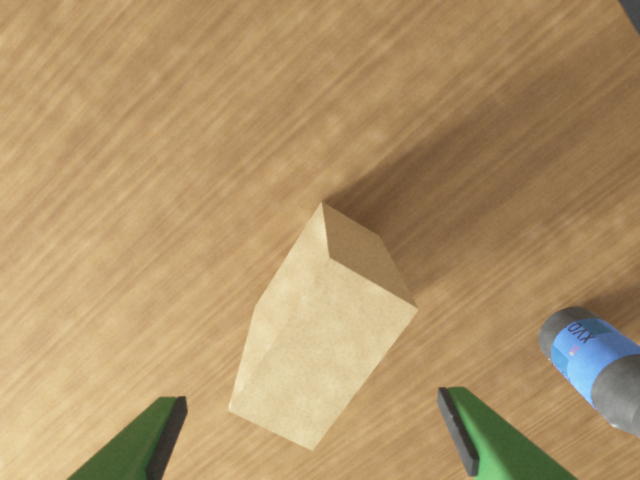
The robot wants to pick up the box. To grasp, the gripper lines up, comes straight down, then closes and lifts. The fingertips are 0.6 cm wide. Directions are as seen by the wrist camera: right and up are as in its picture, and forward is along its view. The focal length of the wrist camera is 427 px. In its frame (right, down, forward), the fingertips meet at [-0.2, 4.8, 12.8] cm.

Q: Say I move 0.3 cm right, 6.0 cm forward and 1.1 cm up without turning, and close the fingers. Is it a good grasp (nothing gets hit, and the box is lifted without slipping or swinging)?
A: Yes

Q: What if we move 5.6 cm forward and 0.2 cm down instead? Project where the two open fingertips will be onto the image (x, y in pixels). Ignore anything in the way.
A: [227, 357] and [401, 352]

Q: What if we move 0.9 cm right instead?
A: [217, 403] and [467, 394]

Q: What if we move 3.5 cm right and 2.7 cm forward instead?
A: [306, 374] and [511, 367]

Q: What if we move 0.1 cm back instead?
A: [186, 405] and [438, 396]

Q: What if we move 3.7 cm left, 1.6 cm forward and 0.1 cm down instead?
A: [91, 388] and [314, 380]

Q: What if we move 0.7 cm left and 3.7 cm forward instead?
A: [199, 366] and [393, 360]

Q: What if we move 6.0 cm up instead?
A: [187, 202] and [437, 196]

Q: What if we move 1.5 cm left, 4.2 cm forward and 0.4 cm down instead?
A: [181, 372] and [370, 366]
